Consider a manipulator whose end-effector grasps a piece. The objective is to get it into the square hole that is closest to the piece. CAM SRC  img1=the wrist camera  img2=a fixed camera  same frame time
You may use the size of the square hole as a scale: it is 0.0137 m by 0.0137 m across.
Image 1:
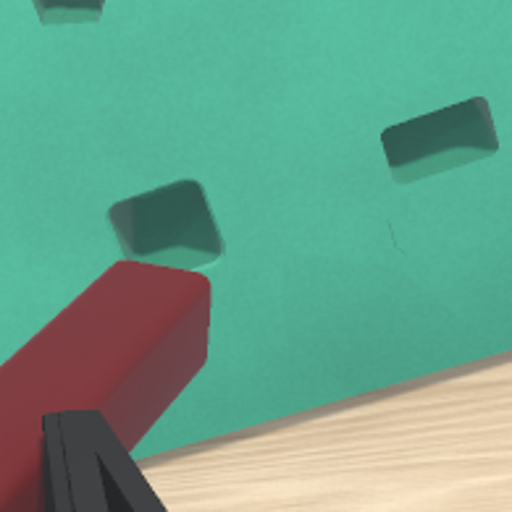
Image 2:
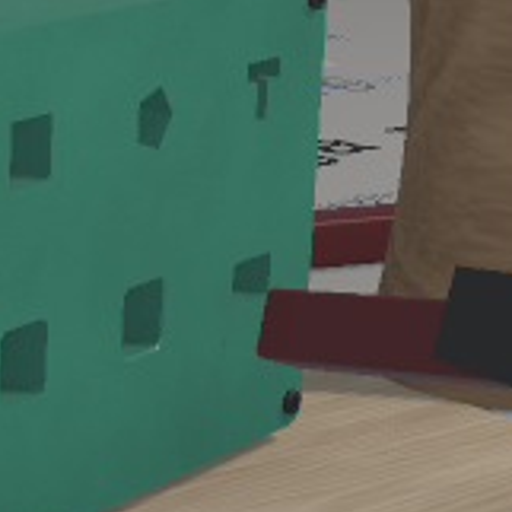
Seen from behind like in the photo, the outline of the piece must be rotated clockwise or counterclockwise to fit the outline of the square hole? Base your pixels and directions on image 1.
counterclockwise
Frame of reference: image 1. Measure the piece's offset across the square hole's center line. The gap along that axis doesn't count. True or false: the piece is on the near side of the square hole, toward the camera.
True
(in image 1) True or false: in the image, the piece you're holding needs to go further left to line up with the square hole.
False
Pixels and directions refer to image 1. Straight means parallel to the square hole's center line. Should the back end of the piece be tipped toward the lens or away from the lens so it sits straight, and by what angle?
Away from the lens, 6°
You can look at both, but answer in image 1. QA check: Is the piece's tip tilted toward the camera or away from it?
The tip is tilted 6° away from the camera.
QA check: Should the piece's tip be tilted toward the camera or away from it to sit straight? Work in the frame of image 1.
The tip should be tilted 6° toward the camera.
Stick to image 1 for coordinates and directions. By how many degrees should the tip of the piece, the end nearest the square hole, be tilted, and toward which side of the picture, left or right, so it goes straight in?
22° to the left
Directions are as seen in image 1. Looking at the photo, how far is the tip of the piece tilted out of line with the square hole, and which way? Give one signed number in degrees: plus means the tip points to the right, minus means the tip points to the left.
22°
